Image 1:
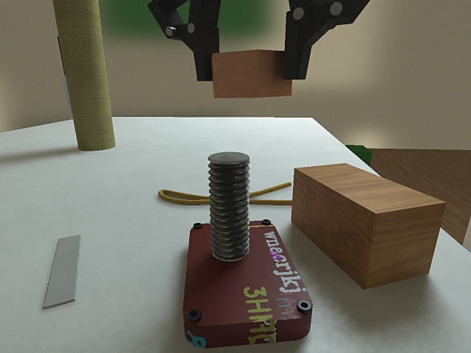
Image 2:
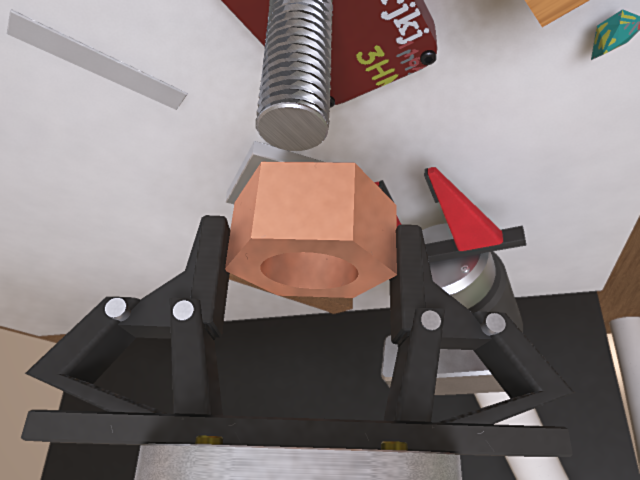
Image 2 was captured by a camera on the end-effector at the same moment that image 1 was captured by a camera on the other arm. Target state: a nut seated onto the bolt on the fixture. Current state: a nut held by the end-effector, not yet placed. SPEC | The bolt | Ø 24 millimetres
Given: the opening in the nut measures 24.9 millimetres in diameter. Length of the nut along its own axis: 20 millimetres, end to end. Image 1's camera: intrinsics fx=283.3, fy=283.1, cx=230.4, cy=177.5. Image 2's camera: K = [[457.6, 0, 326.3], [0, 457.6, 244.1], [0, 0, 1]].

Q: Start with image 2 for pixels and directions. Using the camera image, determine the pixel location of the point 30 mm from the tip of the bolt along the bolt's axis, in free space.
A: (286, 212)

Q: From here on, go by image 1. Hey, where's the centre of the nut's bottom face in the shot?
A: (250, 96)

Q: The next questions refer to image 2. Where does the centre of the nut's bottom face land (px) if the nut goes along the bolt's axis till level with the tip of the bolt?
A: (318, 112)

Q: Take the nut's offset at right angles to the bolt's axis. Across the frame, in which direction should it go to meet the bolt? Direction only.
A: left

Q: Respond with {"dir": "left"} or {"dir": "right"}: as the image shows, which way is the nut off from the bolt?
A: {"dir": "right"}

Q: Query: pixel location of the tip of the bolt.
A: (292, 130)

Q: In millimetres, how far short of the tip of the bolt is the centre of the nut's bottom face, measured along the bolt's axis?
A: 31.6 mm

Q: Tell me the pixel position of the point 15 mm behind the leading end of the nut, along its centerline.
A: (310, 253)

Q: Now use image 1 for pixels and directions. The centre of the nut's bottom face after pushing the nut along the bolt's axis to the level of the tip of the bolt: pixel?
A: (249, 154)

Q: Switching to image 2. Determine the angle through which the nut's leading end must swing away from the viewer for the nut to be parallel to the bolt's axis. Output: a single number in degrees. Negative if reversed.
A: 0.0

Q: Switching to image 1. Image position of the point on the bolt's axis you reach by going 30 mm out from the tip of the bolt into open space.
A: (228, 100)

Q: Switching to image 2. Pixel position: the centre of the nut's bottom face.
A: (314, 202)

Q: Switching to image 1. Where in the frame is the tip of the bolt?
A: (228, 156)

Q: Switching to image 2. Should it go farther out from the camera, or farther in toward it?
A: Farther out from the camera, 9.5 mm.

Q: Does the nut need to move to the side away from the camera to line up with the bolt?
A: Yes

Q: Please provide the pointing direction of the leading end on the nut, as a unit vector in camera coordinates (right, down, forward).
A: [0.05, -0.90, 0.42]

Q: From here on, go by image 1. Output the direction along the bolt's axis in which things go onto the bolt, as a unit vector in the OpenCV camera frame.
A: [0.01, 0.95, 0.32]

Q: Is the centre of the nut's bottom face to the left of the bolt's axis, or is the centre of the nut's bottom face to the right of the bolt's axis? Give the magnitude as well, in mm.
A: 11.6 mm right

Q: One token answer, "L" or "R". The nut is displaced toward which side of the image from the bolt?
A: R
